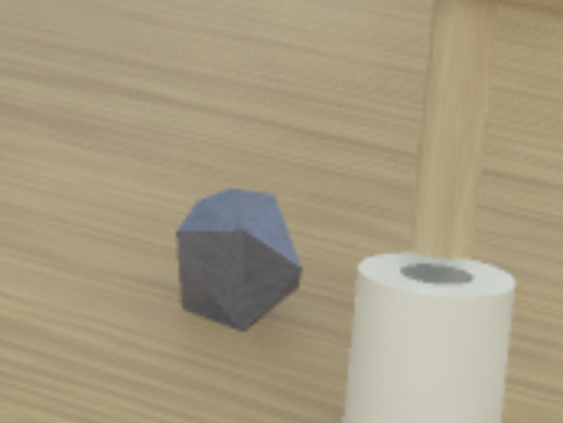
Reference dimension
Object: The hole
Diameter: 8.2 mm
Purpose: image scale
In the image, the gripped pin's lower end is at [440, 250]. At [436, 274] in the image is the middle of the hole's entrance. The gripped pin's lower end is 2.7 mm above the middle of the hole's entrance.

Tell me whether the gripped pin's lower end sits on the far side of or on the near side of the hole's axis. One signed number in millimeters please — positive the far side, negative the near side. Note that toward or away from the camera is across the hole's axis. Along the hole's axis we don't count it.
0.3

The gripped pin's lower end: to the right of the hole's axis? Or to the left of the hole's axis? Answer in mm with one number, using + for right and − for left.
0.1

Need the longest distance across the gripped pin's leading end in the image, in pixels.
64

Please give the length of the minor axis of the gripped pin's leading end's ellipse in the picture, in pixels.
17

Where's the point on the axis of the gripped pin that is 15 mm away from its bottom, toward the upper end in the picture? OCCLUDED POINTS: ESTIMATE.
[454, 118]

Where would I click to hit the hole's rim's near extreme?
[435, 284]

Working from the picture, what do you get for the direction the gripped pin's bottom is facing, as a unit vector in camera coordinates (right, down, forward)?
[-0.09, 0.98, 0.17]

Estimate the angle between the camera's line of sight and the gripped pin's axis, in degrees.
75

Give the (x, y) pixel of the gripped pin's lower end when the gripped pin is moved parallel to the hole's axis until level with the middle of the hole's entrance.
[438, 273]
